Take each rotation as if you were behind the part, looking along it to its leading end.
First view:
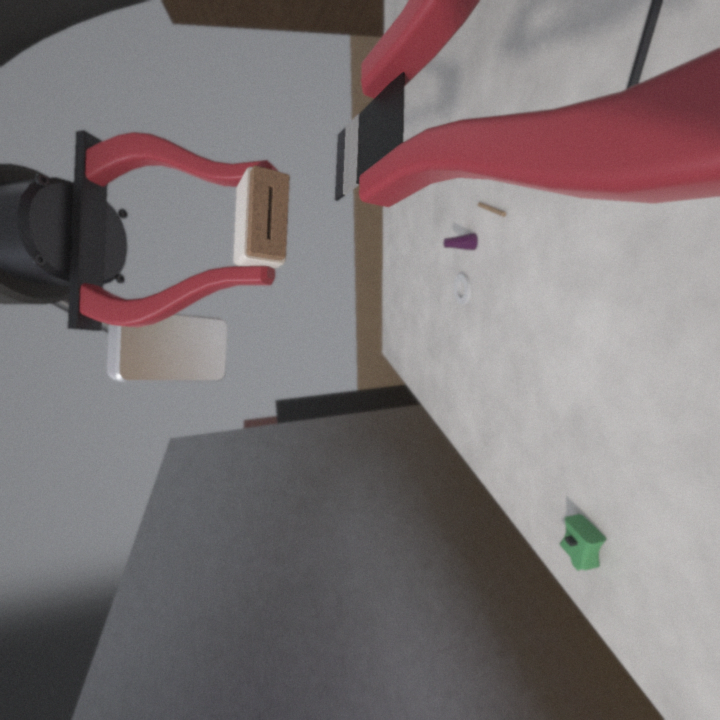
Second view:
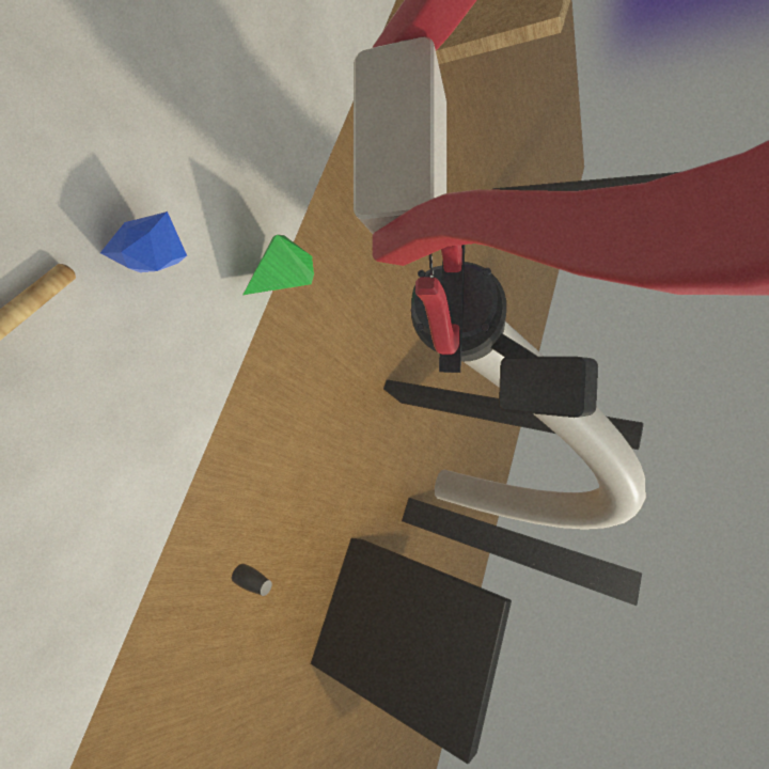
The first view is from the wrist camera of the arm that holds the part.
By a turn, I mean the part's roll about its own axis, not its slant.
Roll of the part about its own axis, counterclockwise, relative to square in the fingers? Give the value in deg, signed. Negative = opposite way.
-6.1
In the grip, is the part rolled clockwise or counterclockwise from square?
clockwise
